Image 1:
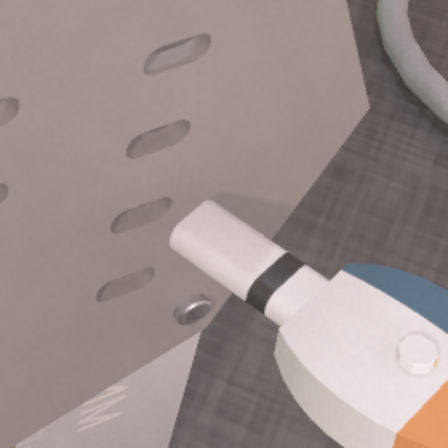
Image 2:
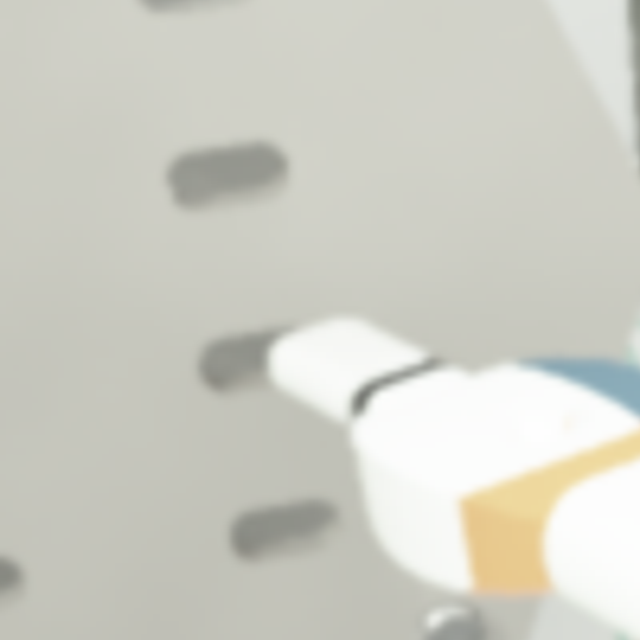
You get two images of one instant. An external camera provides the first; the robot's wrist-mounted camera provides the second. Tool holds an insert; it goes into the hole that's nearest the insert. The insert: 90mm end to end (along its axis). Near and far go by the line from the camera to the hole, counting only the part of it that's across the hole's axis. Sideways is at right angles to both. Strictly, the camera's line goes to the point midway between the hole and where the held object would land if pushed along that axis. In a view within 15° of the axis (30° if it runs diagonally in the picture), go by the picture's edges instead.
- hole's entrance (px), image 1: [141, 215]
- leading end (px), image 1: [190, 223]
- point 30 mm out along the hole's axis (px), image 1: [285, 435]
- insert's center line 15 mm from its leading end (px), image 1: [299, 299]
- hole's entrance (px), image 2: [258, 360]
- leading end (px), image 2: [318, 353]
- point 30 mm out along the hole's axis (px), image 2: [341, 573]
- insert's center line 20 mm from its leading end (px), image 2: [474, 436]
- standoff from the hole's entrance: 4.1 mm
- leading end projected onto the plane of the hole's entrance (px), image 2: [307, 327]
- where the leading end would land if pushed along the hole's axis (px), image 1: [171, 195]
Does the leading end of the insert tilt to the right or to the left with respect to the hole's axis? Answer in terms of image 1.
left
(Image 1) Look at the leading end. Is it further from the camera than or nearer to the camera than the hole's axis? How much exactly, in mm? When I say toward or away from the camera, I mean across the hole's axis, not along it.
0.1 mm nearer
